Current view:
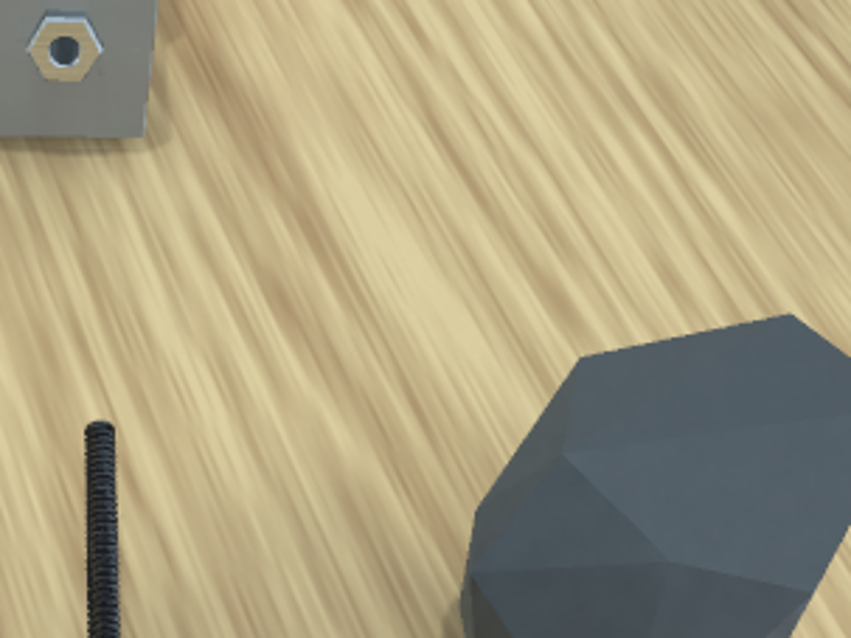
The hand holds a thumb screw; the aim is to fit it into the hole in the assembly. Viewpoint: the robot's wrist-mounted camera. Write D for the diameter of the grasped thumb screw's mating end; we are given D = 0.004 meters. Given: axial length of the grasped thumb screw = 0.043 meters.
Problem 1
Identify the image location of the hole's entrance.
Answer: [64, 52]
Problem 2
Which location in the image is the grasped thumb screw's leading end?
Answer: [99, 428]
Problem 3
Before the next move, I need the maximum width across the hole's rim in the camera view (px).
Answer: 30
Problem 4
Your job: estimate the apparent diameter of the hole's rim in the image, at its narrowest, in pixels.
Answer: 28
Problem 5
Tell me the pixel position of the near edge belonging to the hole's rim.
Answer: [64, 37]
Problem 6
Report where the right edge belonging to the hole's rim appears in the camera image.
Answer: [79, 51]
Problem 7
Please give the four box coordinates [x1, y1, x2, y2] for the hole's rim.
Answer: [49, 38, 79, 66]
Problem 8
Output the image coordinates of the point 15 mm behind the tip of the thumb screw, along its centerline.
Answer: [101, 530]
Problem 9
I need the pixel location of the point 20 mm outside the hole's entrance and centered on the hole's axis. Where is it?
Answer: [65, 149]
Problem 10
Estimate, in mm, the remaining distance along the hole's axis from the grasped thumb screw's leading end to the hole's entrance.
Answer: 68.4 mm
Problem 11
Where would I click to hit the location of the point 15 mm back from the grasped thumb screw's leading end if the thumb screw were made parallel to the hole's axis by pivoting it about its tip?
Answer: [101, 530]
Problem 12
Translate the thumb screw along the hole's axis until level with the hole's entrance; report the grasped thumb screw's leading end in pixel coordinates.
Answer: [92, 52]
